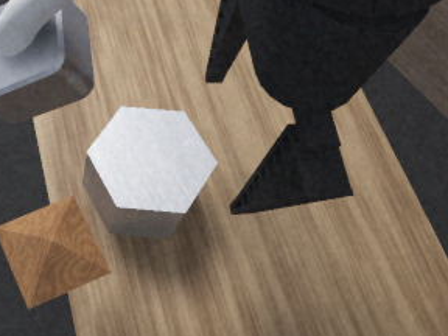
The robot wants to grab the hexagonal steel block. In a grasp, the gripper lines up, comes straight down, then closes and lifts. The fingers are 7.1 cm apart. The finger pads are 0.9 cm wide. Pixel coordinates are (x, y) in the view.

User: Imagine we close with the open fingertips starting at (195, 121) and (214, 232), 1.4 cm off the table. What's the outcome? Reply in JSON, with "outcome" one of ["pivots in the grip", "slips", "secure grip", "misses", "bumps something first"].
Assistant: {"outcome": "slips"}
